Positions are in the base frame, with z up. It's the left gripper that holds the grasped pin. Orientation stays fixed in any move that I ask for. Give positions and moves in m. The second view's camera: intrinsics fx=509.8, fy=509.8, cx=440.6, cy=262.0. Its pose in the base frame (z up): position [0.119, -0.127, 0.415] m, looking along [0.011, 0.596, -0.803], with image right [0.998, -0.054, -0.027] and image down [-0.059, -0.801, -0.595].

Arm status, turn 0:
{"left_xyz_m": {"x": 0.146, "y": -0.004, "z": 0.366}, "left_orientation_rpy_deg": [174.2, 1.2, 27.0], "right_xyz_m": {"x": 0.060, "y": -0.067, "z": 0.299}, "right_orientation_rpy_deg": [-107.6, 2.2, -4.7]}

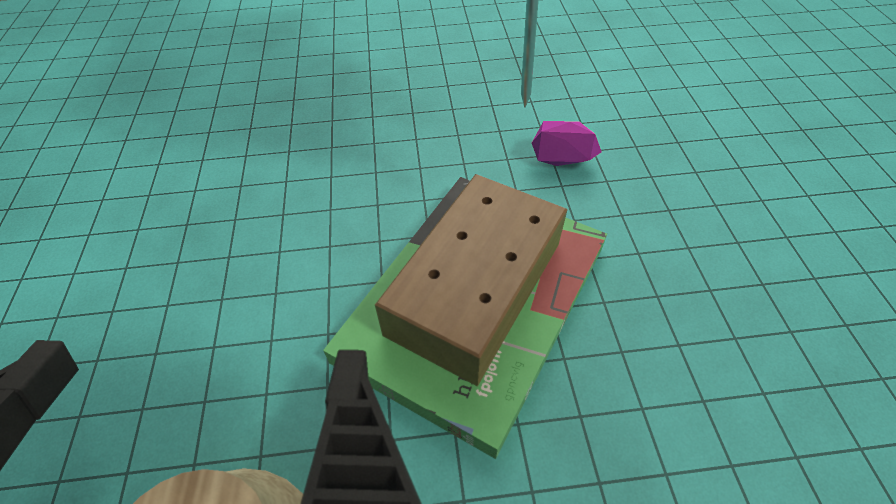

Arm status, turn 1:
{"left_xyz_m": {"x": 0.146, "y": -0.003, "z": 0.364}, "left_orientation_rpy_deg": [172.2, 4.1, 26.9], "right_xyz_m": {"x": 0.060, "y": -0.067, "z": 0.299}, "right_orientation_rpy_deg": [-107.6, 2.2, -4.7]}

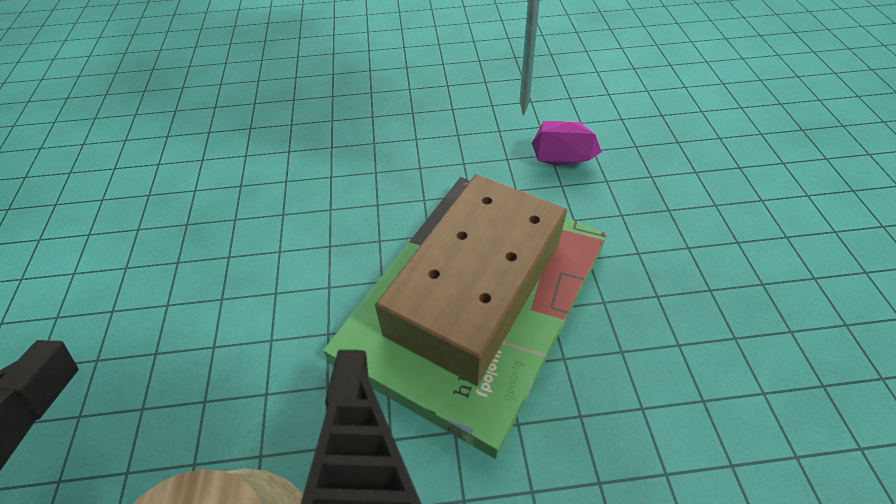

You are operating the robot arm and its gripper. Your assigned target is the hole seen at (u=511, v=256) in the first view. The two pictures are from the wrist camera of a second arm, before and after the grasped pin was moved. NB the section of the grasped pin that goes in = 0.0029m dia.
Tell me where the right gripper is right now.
{"x": 0.060, "y": -0.067, "z": 0.299}
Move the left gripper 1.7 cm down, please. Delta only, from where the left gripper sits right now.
{"x": 0.000, "y": 0.000, "z": -0.017}
